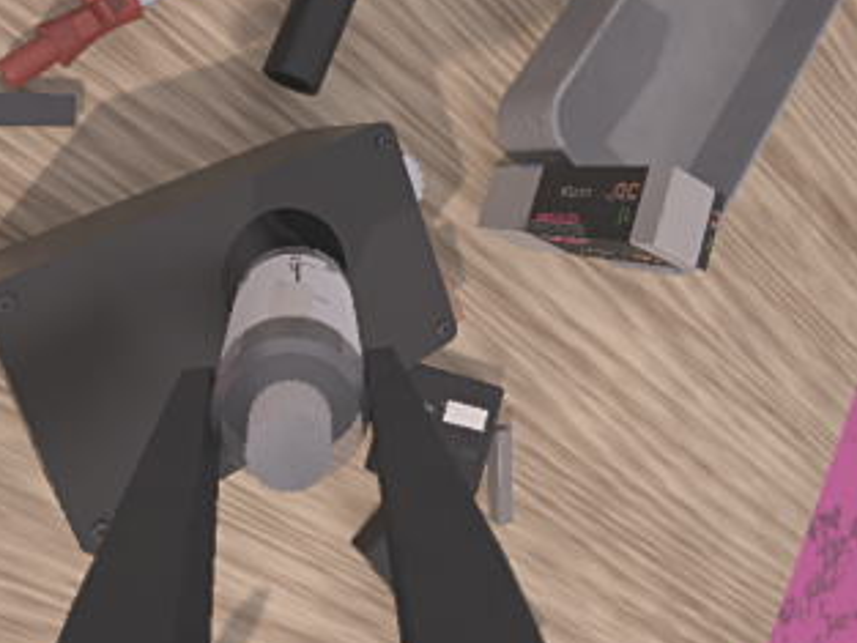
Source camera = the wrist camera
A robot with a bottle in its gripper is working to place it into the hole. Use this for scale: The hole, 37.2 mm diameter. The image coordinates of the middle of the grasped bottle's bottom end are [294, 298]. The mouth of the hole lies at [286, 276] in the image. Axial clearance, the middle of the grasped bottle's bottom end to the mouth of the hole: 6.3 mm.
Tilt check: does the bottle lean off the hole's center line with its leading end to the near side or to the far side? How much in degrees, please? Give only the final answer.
22° to the far side

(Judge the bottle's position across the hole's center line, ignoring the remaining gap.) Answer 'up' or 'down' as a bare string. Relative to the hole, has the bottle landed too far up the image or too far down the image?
down
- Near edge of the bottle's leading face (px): [249, 278]
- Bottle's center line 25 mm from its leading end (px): [293, 335]
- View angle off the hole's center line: 26°
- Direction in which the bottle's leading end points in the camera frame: [-0.04, -0.17, 0.98]
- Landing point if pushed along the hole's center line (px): [284, 295]
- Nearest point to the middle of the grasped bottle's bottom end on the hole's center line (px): [296, 279]
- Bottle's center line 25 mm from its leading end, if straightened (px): [340, 313]
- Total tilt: 28°
